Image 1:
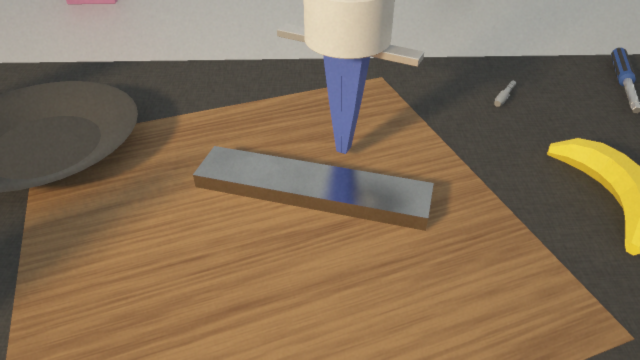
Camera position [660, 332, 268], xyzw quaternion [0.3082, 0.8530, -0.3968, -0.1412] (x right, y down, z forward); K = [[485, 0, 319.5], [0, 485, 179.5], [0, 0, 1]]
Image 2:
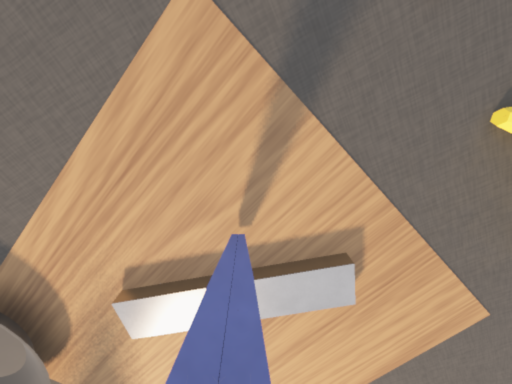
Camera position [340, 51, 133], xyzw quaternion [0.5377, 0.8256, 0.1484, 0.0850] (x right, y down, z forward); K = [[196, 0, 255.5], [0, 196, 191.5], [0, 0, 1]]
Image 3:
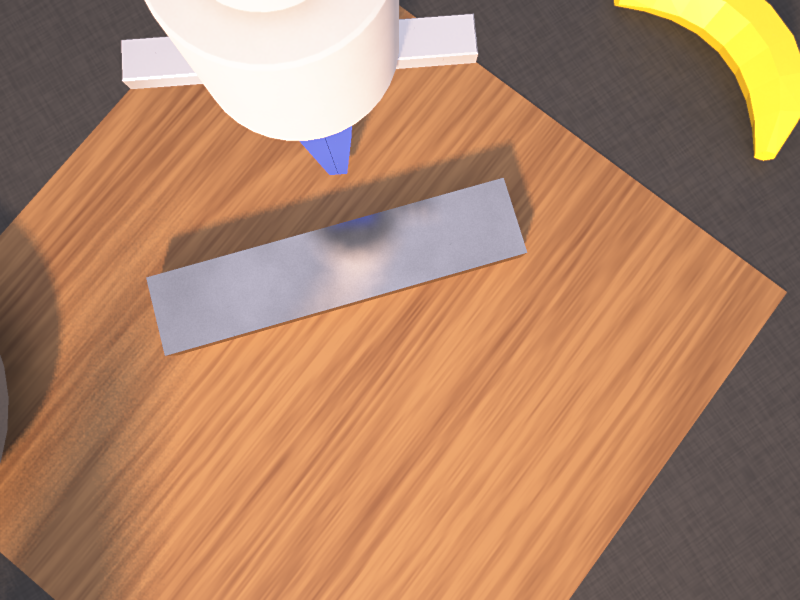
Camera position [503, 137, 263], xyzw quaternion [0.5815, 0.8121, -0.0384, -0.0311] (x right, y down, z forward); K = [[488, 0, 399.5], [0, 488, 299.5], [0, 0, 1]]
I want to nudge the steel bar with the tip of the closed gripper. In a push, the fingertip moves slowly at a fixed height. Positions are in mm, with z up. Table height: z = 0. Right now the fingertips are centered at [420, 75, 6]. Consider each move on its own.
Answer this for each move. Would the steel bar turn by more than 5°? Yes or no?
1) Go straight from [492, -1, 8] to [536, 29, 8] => Yes
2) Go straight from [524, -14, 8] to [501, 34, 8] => No
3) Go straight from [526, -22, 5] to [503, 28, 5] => No
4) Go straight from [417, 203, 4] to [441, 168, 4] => No
